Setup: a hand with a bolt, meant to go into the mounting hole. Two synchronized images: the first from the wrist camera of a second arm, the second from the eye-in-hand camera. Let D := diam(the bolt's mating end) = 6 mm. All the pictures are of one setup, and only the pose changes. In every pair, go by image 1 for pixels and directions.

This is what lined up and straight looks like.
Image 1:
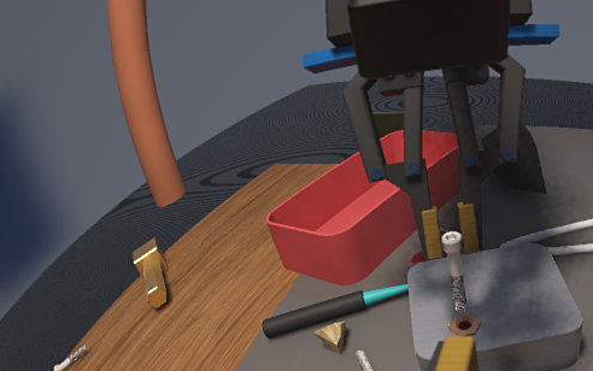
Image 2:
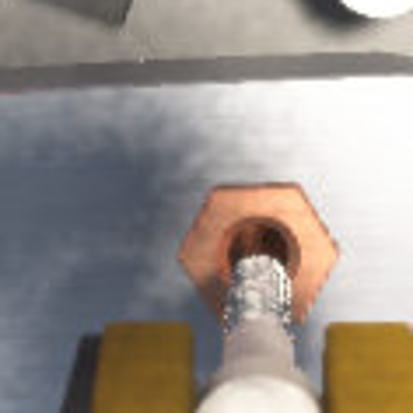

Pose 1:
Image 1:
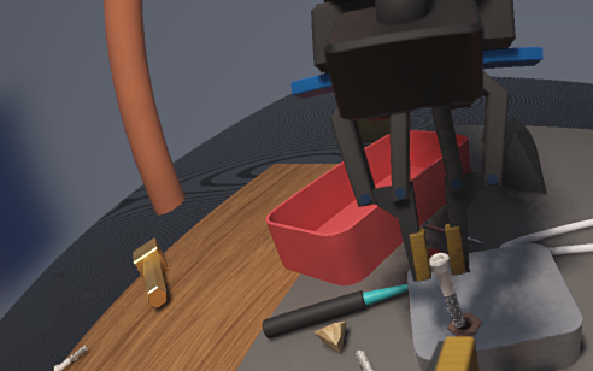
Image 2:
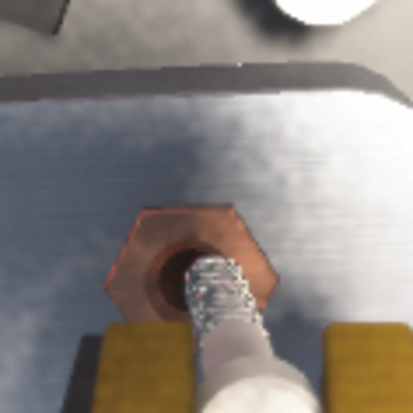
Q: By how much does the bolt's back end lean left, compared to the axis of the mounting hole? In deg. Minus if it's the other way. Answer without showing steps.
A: 6.4

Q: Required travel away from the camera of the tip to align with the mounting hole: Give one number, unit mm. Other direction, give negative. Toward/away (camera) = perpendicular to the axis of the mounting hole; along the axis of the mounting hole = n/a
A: 0.4

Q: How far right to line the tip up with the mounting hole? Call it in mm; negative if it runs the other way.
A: 2.4
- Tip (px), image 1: (459, 323)
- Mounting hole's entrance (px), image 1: (464, 323)
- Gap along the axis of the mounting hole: 0.8 mm
